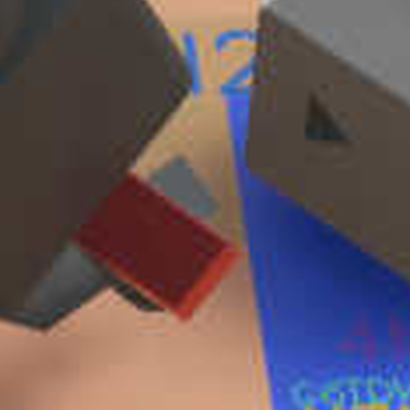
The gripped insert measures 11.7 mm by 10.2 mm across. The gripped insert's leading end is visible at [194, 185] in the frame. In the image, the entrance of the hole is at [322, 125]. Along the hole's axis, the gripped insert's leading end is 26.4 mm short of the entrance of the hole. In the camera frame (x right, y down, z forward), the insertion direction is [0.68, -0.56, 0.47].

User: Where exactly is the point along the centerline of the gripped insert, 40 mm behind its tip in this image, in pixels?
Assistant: [28, 301]
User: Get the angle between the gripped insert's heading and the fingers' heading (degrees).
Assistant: 61°
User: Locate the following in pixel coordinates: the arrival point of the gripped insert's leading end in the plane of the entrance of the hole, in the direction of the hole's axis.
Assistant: [294, 105]
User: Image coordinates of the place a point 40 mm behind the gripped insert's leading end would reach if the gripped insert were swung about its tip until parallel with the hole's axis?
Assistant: [36, 311]
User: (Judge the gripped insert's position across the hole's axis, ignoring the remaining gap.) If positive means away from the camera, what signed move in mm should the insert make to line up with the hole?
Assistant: -3 mm
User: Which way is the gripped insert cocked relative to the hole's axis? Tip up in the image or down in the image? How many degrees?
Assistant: Down, 3°
